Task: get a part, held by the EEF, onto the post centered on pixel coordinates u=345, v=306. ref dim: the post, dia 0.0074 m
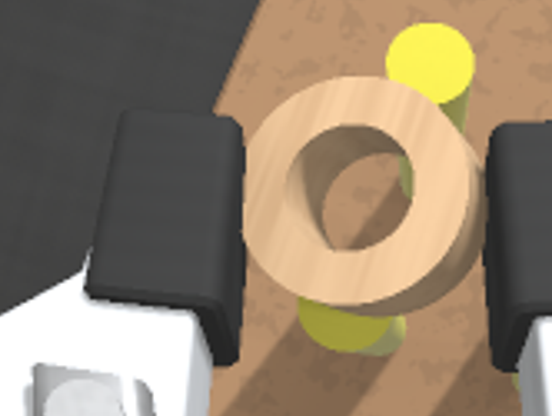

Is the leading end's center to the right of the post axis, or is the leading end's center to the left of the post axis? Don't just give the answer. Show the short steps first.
Leading end at [381, 211], post at [345, 306]
Gap along the axis ≈ 2.3 mm
Pushed straight on, it lands at [382, 215]
Its miss has a component of 35.3 px right
Scale that way ≈ 12.84 px/mm
Offset = 35.3 / 12.84 = 2.7 mm
So: Right

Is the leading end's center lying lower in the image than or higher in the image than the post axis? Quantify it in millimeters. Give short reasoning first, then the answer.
Leading end at [381, 211], post at [345, 306]
Gap along the axis ≈ 2.3 mm
Pushed straight on, it lands at [382, 215]
Its miss has a component of 92.0 px toward the top of the picture
Scale that way ≈ 12.09 px/mm
Offset = 92.0 / 12.09 = 7.6 mm
So: Higher, 7.6 mm

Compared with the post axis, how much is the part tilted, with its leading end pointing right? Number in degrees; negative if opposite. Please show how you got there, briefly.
Leading end at [381, 211]
10 mm back along its center line: [338, 179]
If it were straight, that would be at [375, 189]
The difference has a component of 37.7 px left
At about 14.78 px/mm, that's 37.7 / 14.78 = 2.6 mm
Its rear end leans asin(2.6 / 10) = 15° that way, so its leading end points right
So: 15

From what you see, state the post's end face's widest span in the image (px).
96 px

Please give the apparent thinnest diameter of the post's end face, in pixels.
89 px

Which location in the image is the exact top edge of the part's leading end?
[386, 109]

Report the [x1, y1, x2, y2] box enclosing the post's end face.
[297, 261, 393, 351]

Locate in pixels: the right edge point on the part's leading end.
[491, 206]

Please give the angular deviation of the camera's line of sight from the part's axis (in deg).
21°

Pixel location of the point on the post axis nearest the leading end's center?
[342, 304]
